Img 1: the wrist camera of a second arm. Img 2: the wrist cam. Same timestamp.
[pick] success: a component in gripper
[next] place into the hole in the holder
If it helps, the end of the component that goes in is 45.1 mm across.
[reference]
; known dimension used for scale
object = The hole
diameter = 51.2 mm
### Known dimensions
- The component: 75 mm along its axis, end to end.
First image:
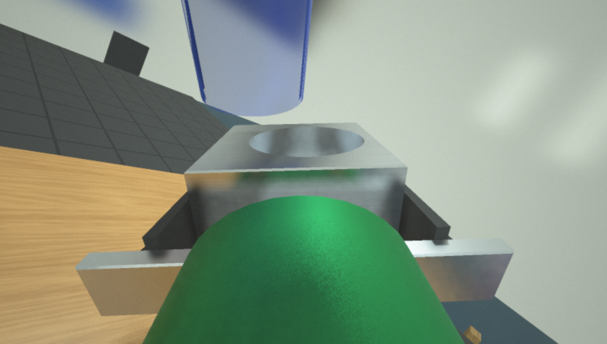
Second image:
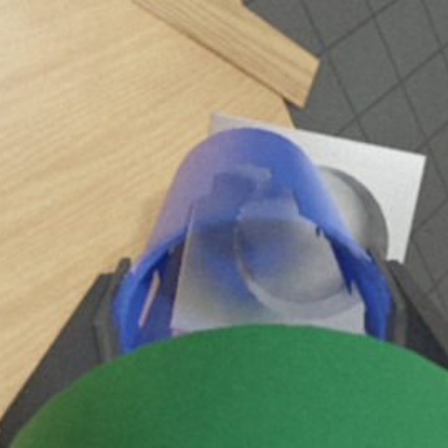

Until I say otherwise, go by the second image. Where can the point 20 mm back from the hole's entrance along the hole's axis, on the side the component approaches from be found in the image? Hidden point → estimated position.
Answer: (318, 248)
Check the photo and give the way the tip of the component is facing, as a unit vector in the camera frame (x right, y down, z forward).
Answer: [-0.05, -0.40, 0.91]
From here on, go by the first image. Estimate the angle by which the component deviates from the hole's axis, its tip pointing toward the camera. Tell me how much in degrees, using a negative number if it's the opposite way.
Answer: -18.2
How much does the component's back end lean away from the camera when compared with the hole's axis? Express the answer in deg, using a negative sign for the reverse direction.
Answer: -18.2
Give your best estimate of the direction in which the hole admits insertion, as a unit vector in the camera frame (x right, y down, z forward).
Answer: [0.02, 0.93, 0.38]
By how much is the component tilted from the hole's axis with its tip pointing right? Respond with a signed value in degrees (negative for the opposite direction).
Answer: -3.6
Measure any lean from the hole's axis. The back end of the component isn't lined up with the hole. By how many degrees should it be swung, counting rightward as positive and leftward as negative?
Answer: -3.6°
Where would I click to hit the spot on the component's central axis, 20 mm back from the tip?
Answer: (251, 44)
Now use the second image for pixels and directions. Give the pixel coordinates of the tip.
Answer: (247, 204)
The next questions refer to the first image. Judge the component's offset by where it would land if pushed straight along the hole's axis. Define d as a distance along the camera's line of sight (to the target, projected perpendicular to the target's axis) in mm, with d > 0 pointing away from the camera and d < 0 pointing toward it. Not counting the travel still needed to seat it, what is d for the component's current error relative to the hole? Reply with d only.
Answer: 10
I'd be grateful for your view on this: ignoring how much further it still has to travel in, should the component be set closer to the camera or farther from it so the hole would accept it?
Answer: closer
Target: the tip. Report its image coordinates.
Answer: (253, 92)
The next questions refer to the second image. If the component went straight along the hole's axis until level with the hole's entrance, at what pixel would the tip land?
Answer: (247, 203)
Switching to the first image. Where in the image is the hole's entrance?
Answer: (306, 138)
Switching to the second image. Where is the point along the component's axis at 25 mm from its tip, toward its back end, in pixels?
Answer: (248, 236)
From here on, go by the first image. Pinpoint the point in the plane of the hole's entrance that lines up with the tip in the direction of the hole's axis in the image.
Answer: (257, 135)
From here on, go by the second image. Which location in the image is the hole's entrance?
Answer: (311, 242)
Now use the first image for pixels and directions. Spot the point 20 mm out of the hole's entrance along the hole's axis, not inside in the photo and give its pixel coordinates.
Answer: (305, 92)
